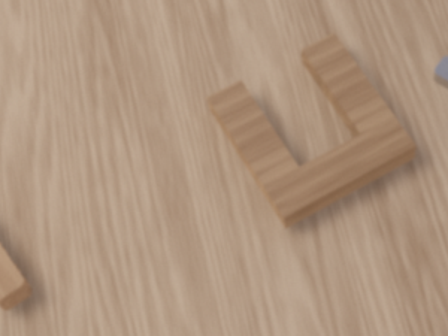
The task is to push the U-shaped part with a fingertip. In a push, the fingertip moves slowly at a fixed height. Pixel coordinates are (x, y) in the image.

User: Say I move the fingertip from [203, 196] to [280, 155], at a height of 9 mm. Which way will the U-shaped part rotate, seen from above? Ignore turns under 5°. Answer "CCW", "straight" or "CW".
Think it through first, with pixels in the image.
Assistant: In the image, it goes mostly right.
The center of mass is at [315, 135].
The push's line passes through the center of mass.
Pushing right, through the center of mass, slides it with almost no turn.
Answer: straight
